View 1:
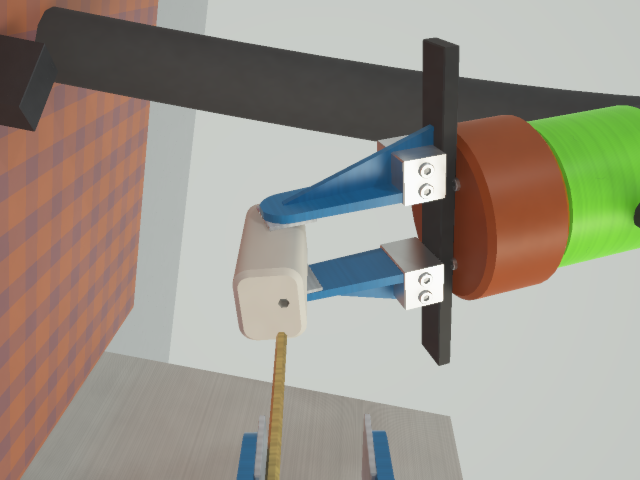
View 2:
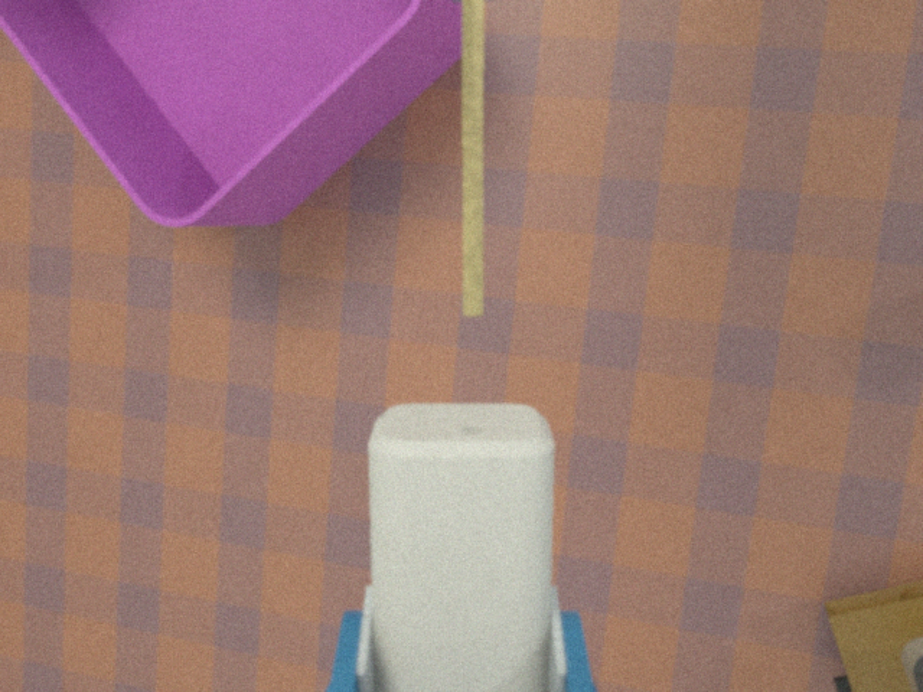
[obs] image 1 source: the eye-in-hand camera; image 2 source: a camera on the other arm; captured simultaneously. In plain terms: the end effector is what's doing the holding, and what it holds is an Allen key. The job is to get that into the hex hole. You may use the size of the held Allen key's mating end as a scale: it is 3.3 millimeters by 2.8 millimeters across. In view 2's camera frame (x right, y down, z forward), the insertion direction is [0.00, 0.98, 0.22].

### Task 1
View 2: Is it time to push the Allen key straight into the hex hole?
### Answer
Yes. It's lined up and straight, so guide it straight in.
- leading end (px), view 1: (281, 335)
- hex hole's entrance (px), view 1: (283, 303)
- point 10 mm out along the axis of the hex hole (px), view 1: (282, 321)
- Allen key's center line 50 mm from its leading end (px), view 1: (272, 468)
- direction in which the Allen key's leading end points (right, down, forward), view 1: [-0.01, -0.47, 0.88]
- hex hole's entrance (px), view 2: (471, 430)
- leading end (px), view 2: (472, 314)
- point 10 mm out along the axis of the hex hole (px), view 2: (471, 364)
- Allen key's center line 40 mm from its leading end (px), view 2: (472, 19)
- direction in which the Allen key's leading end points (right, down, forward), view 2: [0.00, 0.98, 0.22]
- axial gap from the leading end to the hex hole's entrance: 17.3 mm
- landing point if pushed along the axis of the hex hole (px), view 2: (472, 430)
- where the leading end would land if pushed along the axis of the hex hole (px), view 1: (283, 303)
